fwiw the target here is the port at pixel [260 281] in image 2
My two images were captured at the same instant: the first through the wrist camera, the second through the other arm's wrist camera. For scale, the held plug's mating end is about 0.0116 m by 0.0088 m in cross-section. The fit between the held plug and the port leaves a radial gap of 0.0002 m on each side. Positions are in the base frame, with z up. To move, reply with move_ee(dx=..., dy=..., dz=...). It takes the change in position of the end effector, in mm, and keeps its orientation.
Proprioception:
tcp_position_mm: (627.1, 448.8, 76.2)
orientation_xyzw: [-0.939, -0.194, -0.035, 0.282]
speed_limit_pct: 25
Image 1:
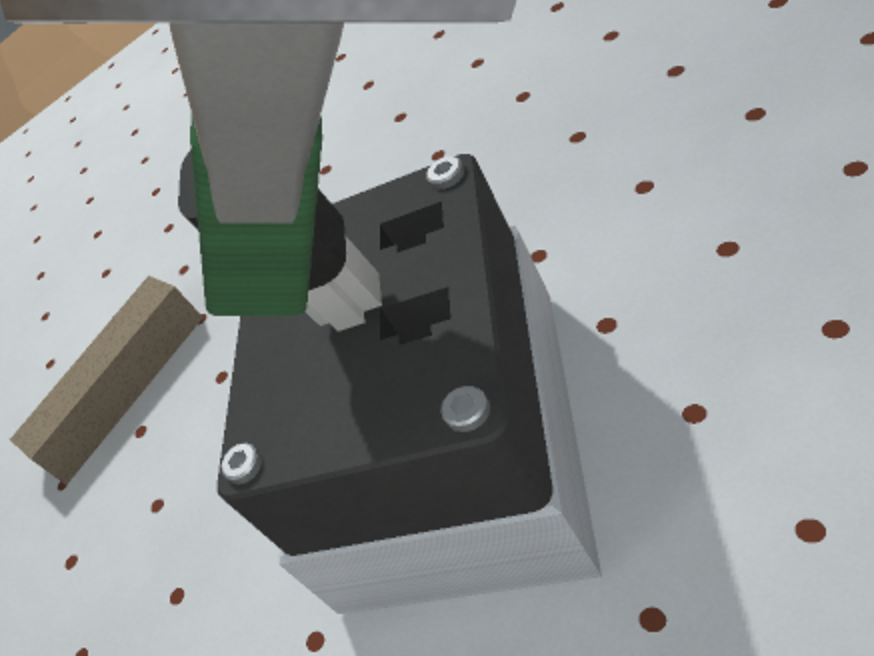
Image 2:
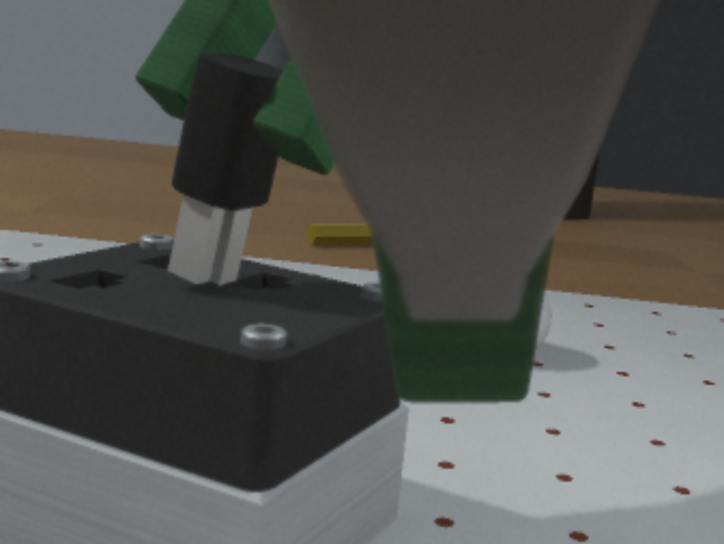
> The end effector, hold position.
move_ee(dx=0.0, dy=0.0, dz=0.0)
